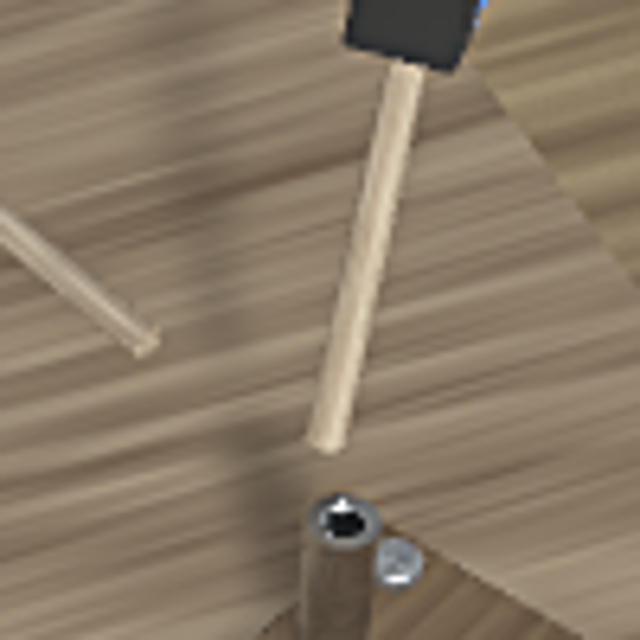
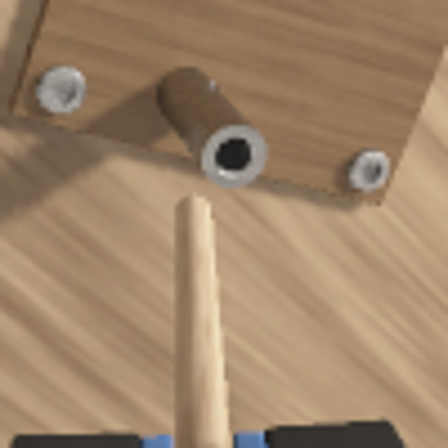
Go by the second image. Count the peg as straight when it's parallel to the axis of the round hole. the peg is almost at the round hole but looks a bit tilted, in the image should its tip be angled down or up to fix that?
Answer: its tip should be angled up.
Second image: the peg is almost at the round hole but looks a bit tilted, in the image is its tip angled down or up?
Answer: its tip is angled down.
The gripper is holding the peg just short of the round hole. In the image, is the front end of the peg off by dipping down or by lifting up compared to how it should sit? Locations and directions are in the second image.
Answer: down
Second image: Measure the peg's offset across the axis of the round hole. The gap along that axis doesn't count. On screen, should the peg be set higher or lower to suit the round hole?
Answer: higher
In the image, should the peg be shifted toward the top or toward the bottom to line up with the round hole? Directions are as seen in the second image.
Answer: Toward the top
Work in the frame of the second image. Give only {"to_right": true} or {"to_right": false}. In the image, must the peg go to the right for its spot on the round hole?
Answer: {"to_right": true}
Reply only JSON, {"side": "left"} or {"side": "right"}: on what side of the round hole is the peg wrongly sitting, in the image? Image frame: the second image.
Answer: {"side": "left"}
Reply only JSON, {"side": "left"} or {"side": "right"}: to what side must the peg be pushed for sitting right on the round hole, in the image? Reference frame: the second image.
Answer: {"side": "right"}
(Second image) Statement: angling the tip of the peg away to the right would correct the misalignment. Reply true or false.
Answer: false
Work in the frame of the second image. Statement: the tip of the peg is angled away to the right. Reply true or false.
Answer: true
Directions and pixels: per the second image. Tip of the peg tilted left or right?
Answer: Right
